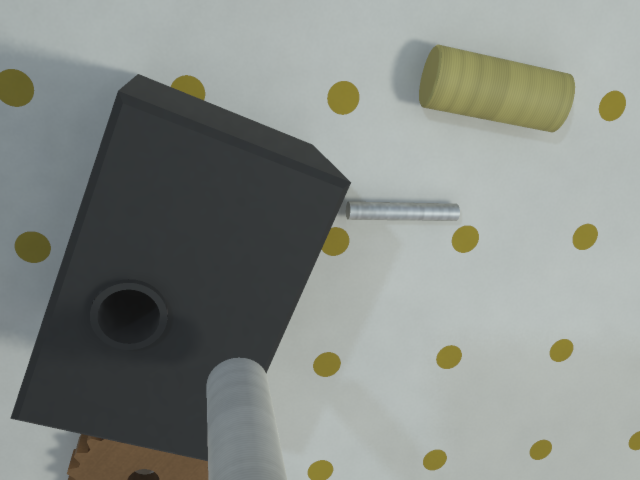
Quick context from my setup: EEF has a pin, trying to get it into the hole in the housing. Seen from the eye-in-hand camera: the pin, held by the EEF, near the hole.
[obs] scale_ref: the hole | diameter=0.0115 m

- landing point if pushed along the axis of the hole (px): (233, 348)
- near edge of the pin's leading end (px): (238, 359)
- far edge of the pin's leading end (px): (235, 404)
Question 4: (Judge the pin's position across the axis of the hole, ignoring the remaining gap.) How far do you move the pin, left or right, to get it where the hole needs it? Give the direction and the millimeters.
20.1 mm left
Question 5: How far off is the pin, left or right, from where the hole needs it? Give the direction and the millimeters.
20.1 mm right
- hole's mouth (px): (129, 317)
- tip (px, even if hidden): (237, 382)
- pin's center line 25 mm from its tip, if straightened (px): (249, 477)
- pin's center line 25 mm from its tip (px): (247, 477)
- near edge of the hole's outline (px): (129, 289)
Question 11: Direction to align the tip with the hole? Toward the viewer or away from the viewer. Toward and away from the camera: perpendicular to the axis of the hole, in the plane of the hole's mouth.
toward
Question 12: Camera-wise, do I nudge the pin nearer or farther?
nearer
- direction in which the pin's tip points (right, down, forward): [-0.18, -0.33, 0.92]
